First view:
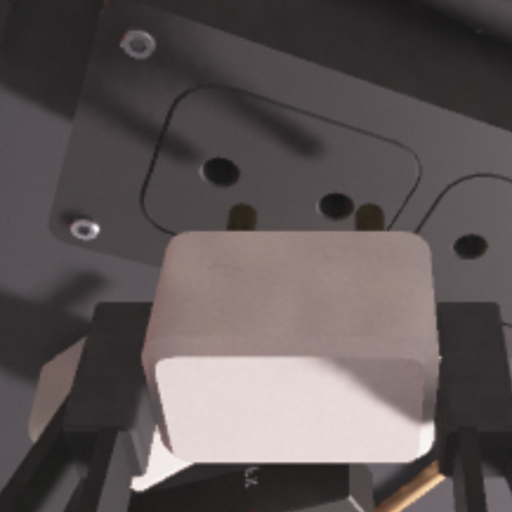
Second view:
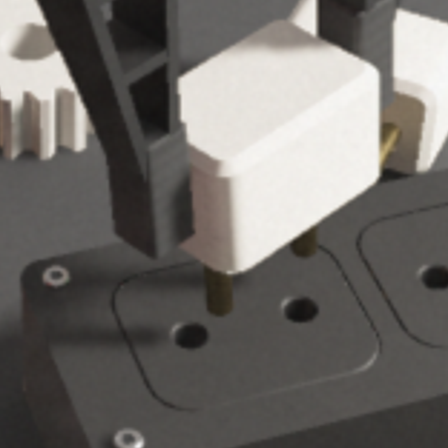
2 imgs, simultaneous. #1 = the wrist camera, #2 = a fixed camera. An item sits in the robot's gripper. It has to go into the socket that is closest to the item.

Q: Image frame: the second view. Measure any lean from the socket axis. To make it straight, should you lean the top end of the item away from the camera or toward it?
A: toward
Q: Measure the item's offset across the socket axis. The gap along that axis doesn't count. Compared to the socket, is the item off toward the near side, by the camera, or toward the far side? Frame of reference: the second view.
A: Toward the far side, 3.9 mm.
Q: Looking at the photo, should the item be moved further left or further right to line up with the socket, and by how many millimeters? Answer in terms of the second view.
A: Further left, 2.3 mm
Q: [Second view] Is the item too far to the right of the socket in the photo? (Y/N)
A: Y
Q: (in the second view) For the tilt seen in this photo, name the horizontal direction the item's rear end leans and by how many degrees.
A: Left, 6°
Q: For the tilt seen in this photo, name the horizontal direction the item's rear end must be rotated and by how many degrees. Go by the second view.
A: Right, 6°
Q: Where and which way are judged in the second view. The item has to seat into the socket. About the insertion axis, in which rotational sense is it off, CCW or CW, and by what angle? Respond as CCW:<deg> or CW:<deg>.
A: CCW:24
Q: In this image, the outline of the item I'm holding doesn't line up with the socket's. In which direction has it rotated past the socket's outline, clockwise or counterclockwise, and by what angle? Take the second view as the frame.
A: Counterclockwise, 24°.
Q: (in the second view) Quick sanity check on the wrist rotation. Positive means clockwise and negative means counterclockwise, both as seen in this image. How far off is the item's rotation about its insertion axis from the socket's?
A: -24°
